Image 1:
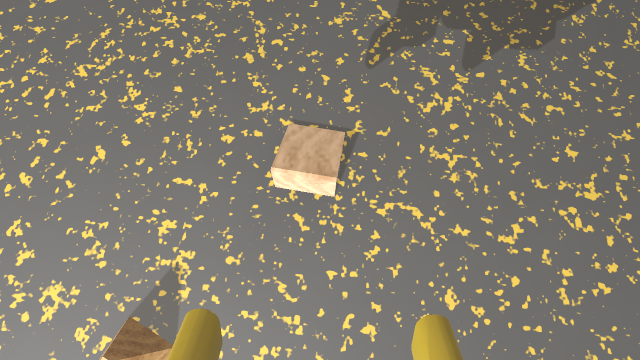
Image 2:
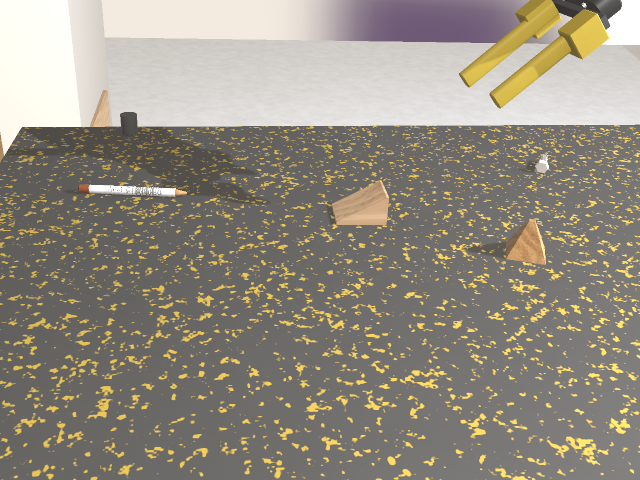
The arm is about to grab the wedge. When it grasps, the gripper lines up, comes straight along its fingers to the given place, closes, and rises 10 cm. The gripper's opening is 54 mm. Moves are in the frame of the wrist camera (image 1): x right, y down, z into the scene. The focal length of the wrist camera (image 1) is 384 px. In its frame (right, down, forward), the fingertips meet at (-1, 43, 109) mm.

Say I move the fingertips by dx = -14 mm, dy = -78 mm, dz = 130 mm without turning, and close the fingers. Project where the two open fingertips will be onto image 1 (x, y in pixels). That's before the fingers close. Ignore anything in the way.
(252, 123) and (339, 125)

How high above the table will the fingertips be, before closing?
23 mm

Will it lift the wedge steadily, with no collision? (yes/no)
no
